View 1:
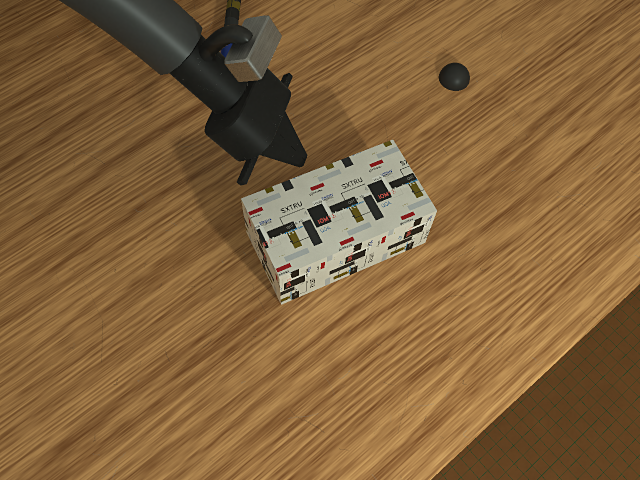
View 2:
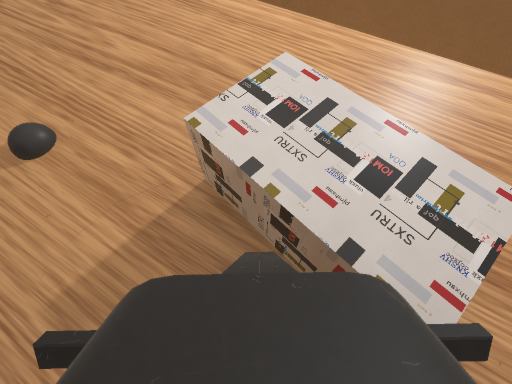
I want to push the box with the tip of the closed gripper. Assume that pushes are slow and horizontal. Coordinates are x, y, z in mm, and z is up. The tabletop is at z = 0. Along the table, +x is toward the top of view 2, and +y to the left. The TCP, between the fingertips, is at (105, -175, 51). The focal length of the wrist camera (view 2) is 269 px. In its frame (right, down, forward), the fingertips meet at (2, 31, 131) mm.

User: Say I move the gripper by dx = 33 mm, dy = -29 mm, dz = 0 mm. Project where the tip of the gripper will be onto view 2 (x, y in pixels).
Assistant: (312, 195)

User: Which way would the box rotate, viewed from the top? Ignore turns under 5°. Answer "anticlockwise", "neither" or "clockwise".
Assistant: neither
